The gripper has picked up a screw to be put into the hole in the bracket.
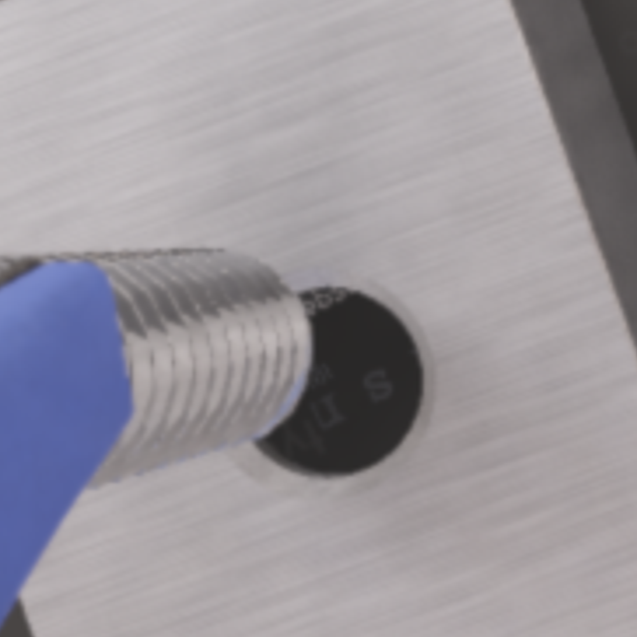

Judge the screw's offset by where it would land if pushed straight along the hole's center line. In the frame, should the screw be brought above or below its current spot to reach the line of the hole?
Below
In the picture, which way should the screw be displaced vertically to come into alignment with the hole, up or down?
Down
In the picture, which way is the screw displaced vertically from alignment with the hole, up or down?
Up
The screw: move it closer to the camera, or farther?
Closer
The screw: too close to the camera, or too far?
Too far
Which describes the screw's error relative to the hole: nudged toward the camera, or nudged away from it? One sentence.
It's nudged away from the camera.
